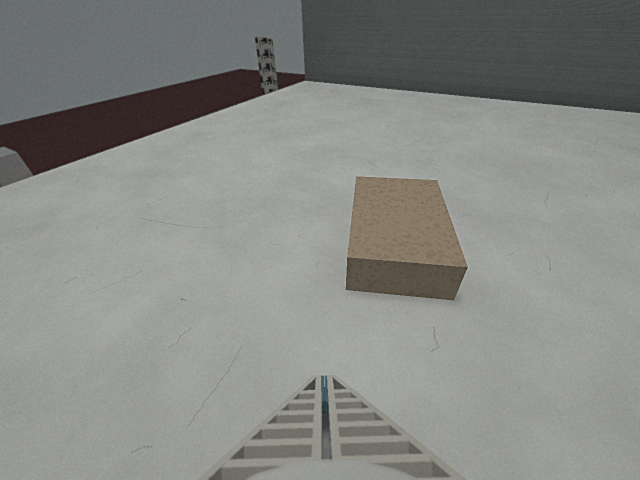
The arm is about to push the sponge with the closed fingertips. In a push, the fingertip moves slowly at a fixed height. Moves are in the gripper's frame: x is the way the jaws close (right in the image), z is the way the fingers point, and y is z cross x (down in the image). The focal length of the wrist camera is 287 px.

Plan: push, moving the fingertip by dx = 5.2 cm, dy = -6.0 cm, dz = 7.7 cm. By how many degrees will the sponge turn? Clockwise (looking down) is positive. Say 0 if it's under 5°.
0
